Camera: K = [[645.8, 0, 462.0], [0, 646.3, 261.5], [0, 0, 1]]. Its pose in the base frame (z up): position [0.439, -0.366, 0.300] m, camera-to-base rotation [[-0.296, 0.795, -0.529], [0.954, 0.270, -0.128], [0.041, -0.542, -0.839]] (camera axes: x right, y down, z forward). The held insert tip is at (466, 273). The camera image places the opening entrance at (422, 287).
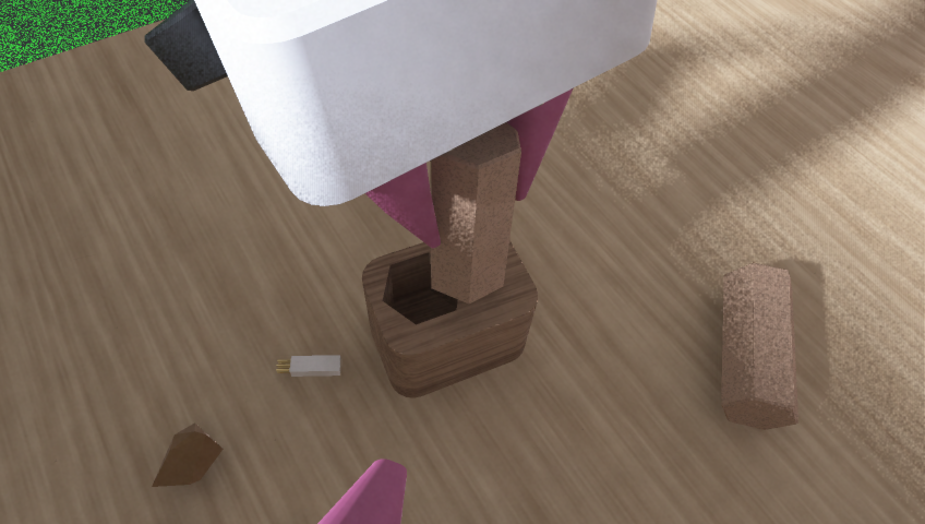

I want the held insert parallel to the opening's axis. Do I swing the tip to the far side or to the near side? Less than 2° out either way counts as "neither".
far side
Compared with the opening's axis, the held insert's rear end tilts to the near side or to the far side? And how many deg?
8° to the far side
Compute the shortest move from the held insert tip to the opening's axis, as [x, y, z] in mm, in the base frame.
[6.8, -18.6, 0.0]
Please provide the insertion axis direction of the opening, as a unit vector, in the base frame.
[0.00, 0.00, -1.00]
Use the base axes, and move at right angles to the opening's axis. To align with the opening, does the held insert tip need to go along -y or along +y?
-y
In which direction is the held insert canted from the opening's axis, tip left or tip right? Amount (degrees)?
0°
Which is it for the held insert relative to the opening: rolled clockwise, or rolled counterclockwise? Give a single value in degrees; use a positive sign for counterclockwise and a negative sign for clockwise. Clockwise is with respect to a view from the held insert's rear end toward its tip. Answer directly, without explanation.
10
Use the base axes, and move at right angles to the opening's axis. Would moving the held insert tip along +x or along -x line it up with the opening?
+x
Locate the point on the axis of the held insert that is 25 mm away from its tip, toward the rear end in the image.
(468, 235)
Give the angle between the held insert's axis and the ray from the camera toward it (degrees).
40
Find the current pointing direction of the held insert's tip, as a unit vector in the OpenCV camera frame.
[-0.04, 0.65, 0.76]
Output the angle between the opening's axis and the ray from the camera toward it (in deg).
31
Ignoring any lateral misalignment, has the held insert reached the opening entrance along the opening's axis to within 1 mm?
no
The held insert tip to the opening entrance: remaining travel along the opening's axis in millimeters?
11.7 mm
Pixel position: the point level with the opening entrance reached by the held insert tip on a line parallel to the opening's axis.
(464, 286)
